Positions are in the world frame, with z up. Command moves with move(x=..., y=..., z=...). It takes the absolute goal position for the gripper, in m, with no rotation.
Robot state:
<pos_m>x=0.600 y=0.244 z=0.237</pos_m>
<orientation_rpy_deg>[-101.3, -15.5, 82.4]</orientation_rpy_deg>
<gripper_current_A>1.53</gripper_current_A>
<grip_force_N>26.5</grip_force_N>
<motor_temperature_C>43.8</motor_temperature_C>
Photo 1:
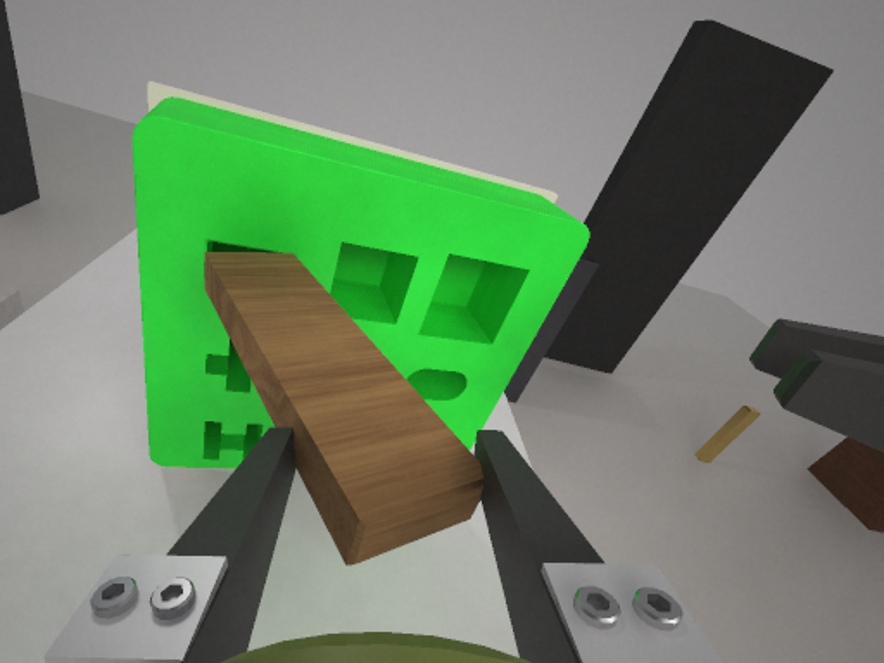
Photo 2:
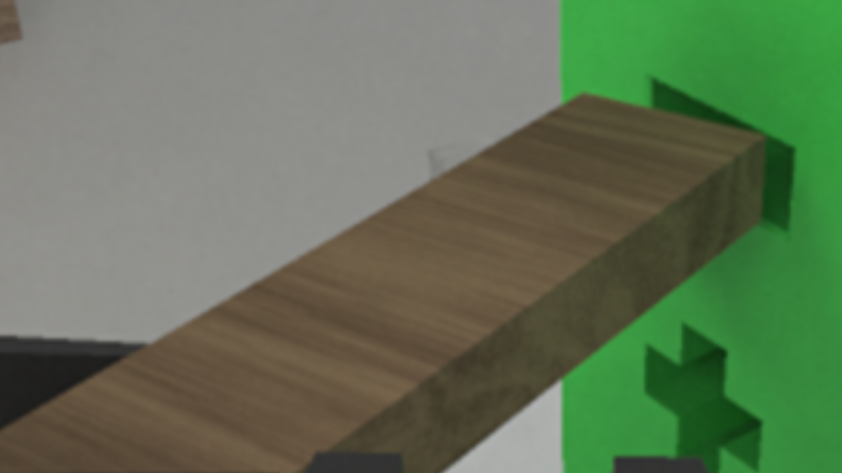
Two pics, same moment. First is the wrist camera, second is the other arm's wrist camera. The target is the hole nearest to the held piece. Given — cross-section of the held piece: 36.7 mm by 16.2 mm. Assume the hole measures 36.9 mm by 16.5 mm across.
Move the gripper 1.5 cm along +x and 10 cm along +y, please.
move(x=0.615, y=0.344, z=0.237)
